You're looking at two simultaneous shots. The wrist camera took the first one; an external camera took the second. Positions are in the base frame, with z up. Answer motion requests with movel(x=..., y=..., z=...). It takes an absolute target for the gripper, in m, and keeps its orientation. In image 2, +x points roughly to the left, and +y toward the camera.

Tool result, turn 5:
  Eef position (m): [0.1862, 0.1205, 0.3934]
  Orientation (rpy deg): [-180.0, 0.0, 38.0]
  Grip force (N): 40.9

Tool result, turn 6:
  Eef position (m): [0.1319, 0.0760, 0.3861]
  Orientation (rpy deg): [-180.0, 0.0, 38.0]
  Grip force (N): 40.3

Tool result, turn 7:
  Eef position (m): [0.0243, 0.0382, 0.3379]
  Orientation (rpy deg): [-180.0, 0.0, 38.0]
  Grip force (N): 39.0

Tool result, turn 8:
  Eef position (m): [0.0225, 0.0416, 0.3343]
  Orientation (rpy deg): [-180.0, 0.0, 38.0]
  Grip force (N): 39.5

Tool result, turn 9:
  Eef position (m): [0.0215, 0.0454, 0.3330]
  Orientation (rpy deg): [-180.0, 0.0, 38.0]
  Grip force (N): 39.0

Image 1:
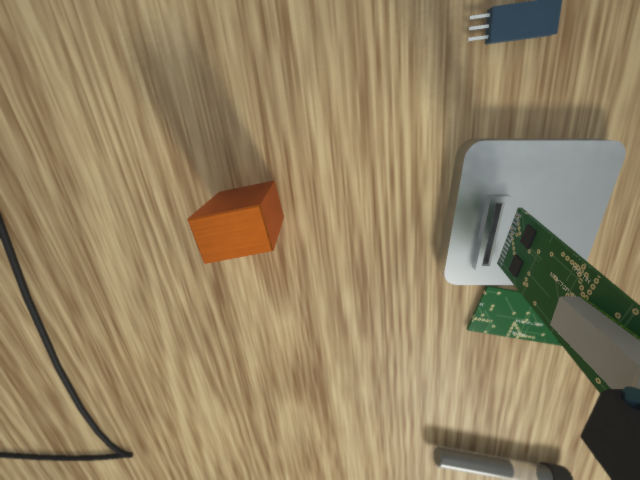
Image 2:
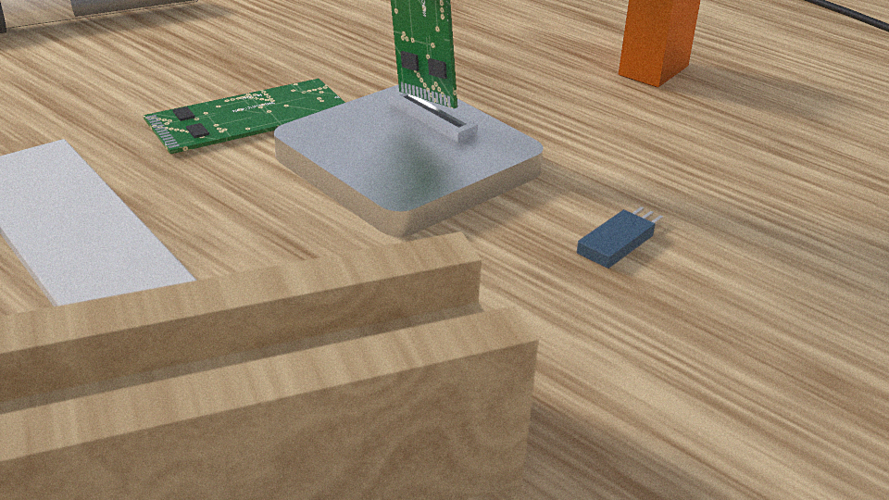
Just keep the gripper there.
movel(x=0.0215, y=0.0454, z=0.3330)
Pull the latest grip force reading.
39.0 N
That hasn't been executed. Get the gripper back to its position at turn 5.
movel(x=0.1862, y=0.1205, z=0.3934)
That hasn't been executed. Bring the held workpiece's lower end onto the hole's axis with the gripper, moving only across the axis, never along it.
movel(x=0.0195, y=0.0420, z=0.3330)
